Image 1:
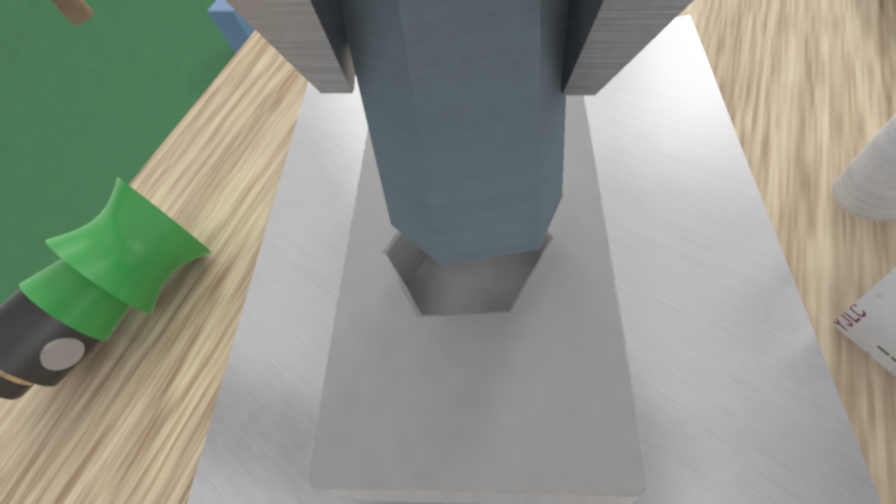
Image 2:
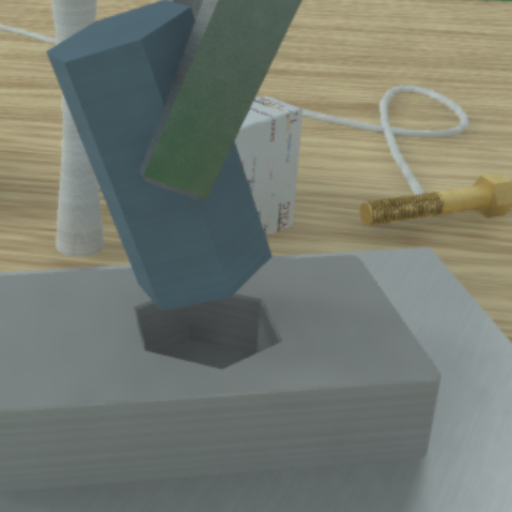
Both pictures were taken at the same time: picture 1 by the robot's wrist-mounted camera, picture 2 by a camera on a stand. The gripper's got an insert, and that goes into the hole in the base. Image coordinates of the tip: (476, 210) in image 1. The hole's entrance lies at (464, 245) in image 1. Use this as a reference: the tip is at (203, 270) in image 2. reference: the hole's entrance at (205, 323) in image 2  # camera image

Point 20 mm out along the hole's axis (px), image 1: (447, 196)
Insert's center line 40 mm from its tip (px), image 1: (458, 17)
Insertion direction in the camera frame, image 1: [0.22, 0.52, 0.82]
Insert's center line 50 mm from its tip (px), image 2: (144, 106)
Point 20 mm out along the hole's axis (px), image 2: (208, 260)
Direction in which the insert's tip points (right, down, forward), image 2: [0.34, 0.85, 0.39]
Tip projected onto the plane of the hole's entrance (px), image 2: (201, 313)
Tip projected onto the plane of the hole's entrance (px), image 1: (485, 243)

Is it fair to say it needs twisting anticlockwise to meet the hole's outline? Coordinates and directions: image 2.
No

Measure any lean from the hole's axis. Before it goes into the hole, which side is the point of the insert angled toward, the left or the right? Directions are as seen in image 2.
It's angled toward the right.

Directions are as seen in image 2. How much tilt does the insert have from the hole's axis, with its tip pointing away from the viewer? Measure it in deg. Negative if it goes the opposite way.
0

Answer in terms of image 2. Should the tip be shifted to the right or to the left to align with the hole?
Right

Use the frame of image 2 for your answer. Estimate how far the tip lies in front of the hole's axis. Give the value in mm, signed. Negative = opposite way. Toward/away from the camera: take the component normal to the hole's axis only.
-5
